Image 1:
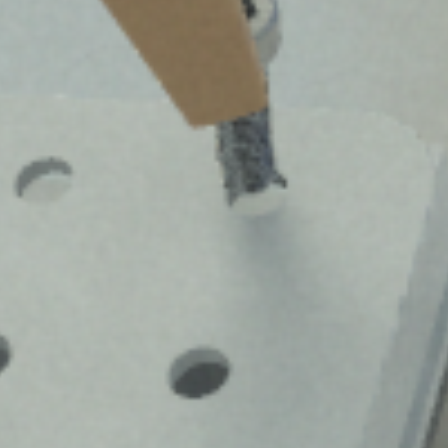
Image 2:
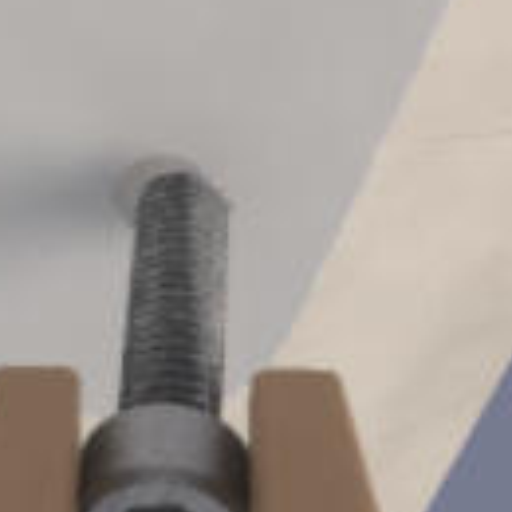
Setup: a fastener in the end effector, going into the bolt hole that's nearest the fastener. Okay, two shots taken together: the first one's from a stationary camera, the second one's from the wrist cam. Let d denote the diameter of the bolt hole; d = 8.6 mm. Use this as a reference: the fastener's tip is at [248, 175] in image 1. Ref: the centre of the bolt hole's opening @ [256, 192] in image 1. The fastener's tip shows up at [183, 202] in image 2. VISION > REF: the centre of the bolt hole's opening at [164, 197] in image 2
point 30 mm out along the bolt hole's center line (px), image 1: [208, 47]
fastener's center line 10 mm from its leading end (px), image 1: [243, 127]
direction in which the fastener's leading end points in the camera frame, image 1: [0.17, 0.60, 0.79]
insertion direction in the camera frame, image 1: [0.31, 0.60, 0.74]
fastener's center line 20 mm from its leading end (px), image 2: [171, 383]
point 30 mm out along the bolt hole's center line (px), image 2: [152, 434]
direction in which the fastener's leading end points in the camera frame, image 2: [0.04, -0.52, 0.85]
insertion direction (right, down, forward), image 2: [0.01, -0.39, 0.92]
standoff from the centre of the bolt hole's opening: 1.8 mm
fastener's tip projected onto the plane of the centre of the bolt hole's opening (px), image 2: [184, 190]
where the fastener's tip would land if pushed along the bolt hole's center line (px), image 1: [250, 184]

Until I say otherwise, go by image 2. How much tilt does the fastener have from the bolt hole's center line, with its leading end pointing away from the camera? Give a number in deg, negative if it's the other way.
-9
